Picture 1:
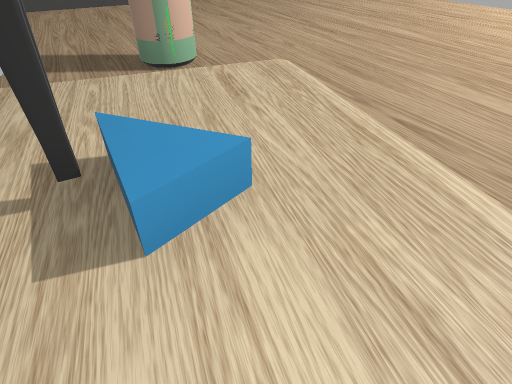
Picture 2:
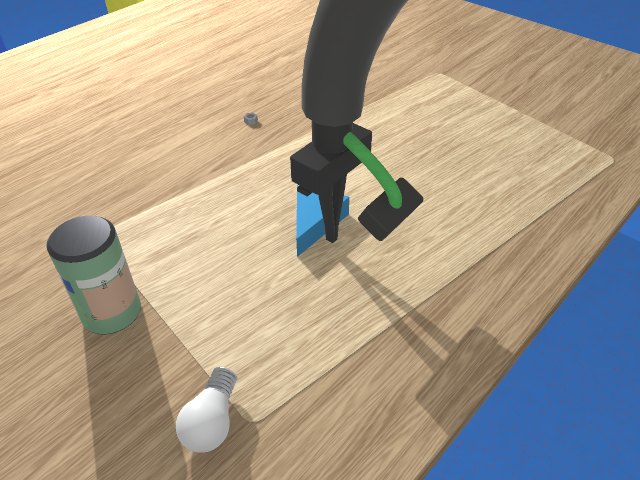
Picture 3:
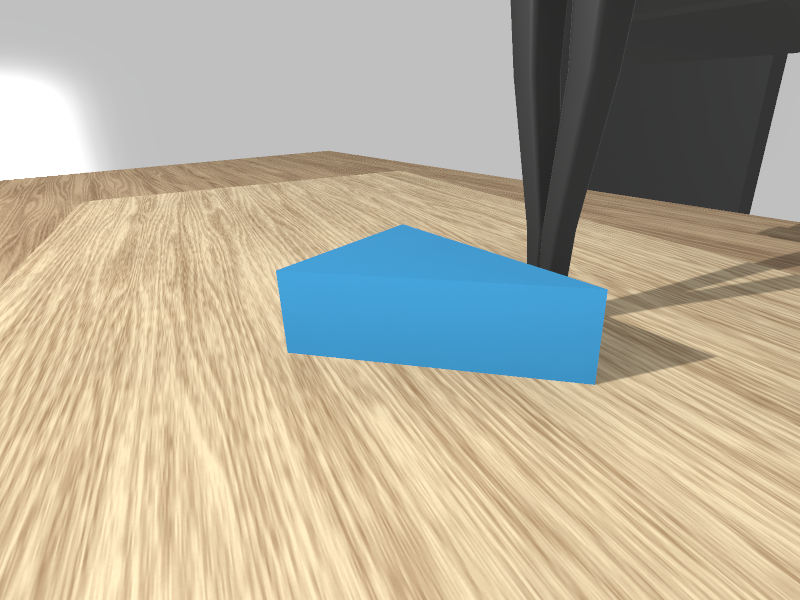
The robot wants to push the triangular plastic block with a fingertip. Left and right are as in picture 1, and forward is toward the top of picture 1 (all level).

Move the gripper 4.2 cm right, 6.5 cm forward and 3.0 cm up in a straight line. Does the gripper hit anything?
Yes.
